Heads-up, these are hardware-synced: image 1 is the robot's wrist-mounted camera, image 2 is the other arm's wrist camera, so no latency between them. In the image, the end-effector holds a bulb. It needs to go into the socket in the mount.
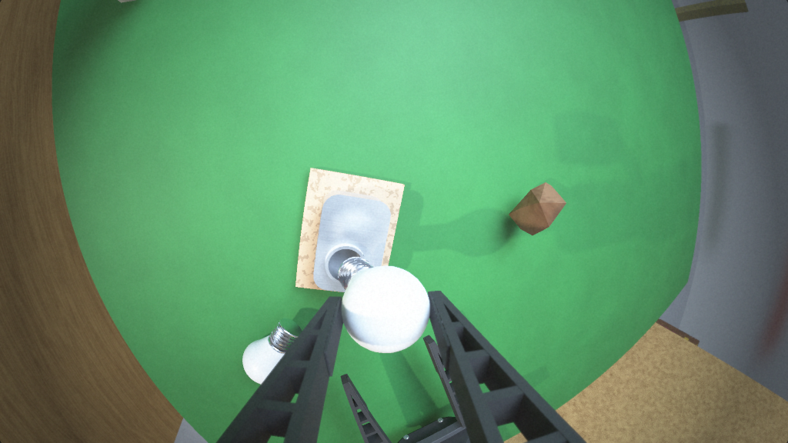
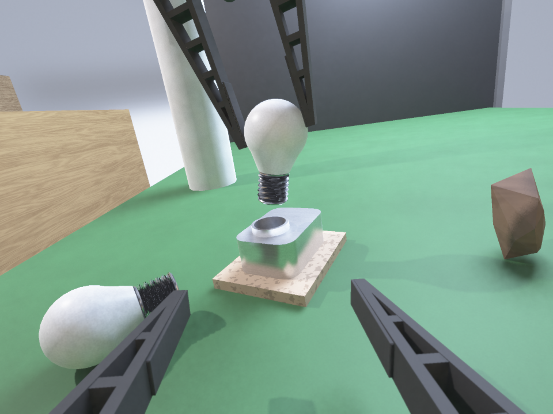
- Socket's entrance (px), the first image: (345, 265)
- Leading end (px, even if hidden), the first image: (354, 272)
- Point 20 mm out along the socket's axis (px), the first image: (349, 281)
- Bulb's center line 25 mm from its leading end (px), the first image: (373, 295)
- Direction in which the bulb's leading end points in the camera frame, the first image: [-0.43, -0.21, 0.88]
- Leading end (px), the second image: (272, 200)
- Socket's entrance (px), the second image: (269, 222)
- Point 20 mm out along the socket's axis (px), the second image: (264, 188)
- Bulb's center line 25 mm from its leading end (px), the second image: (274, 155)
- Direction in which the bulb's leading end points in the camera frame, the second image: [-0.06, 0.93, 0.37]
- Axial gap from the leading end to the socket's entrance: 12.9 mm
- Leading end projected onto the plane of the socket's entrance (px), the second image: (275, 221)
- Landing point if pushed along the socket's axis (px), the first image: (351, 263)
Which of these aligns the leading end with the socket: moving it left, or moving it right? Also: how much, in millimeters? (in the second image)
Left, 3.4 mm
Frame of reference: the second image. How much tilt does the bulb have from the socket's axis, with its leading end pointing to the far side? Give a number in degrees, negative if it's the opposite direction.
4
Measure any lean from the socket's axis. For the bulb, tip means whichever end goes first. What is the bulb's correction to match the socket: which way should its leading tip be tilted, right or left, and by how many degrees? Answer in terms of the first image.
Right, 11 degrees
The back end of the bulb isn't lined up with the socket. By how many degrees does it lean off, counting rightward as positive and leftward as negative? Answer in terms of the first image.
+11°
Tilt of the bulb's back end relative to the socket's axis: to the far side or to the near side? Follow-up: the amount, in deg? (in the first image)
Far side, 3°
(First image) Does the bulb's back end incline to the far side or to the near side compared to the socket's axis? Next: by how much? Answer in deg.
Far side, 3°
